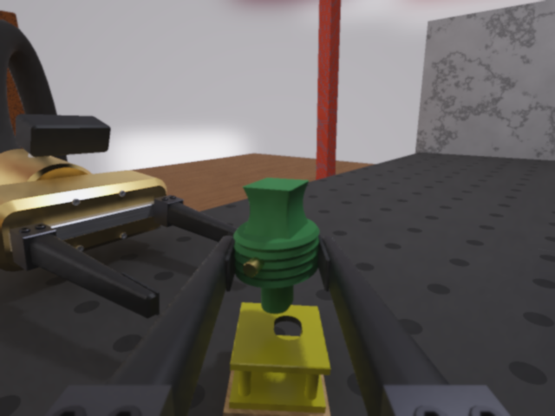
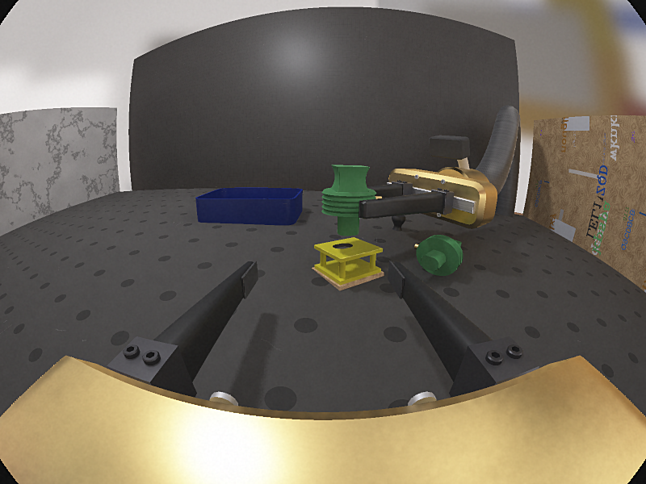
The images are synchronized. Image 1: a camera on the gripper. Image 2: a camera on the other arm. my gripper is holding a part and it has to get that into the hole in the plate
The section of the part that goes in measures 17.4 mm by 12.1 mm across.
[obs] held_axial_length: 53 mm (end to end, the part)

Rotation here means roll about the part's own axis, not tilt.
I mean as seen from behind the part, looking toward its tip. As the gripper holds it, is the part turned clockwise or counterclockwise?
clockwise
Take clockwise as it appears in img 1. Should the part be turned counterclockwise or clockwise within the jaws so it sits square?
counterclockwise
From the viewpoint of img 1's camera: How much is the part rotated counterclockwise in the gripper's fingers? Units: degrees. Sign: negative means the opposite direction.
-21
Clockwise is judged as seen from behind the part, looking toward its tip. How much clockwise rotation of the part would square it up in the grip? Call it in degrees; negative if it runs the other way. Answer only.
-21
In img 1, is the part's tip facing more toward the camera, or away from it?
away
